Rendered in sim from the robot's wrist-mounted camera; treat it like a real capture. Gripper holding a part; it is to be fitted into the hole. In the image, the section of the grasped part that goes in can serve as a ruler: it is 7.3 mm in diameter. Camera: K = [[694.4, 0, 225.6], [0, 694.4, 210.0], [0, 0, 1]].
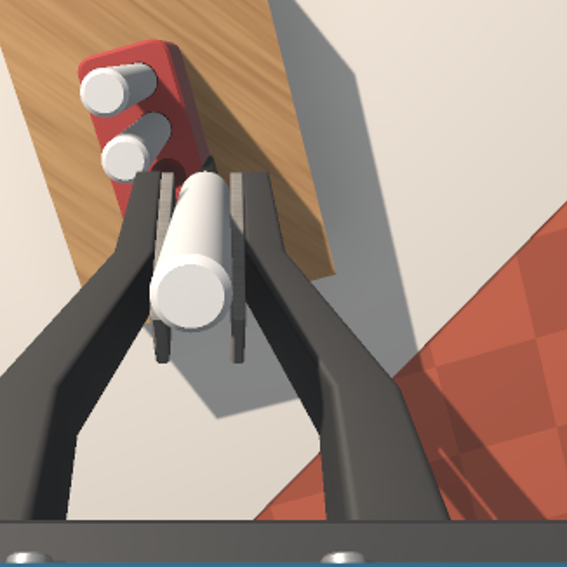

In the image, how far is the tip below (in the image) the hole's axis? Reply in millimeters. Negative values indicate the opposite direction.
-7.5

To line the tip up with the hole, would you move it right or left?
left
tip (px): (210, 157)
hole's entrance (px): (167, 176)
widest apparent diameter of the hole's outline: 36 px
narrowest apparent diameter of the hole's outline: 35 px
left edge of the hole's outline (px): (149, 176)
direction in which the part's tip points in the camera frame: [0.00, -0.22, 0.97]
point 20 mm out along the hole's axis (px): (161, 189)

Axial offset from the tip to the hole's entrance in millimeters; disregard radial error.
Unclear when looking along the axis: roughly 6 to 28 mm. A side view would settle it.
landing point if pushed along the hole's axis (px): (211, 151)
